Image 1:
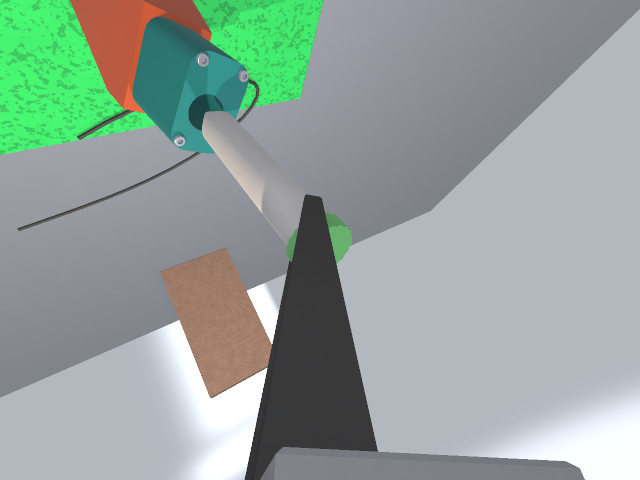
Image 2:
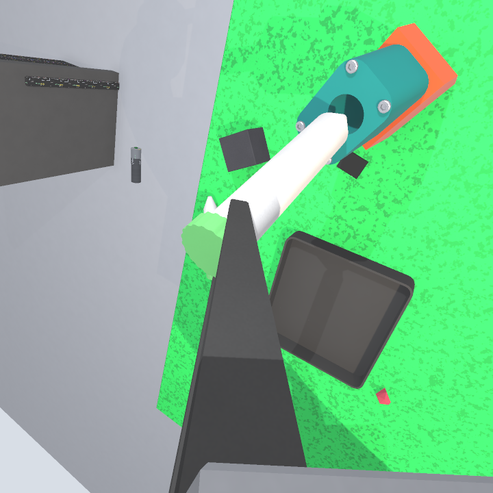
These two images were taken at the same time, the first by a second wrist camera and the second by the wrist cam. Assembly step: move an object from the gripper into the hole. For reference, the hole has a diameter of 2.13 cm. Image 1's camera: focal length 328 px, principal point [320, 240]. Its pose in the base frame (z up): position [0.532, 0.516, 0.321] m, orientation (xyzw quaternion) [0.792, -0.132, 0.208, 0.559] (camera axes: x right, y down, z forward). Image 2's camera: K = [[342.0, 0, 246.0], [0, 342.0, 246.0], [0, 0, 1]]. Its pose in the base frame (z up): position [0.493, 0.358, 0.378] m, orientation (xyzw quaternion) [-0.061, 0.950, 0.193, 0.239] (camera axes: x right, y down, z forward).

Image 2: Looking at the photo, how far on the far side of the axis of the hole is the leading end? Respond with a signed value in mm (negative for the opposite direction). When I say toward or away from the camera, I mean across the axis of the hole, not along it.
-0.2

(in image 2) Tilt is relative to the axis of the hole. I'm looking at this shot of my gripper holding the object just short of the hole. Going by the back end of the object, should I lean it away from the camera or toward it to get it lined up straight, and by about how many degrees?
Away from the camera, 3°

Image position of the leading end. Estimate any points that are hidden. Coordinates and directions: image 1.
[208, 115]

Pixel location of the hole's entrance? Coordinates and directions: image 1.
[206, 113]

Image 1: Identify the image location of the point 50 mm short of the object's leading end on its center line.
[245, 159]

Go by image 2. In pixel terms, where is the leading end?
[342, 118]

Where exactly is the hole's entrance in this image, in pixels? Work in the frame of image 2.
[345, 114]

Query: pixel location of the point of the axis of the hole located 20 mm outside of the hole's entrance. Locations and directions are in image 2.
[326, 124]

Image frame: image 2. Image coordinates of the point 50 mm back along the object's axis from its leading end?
[300, 160]

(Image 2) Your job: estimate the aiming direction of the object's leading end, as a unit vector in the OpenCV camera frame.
[0.54, -0.60, 0.59]

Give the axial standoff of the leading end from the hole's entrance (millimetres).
4.1 mm

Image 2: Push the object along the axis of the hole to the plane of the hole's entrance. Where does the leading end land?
[346, 116]

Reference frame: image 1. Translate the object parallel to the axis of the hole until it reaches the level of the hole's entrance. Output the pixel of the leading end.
[204, 112]

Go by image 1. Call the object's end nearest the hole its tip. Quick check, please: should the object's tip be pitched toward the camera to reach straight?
Yes

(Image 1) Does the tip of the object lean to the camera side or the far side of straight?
It leans to the far side, by 8°.
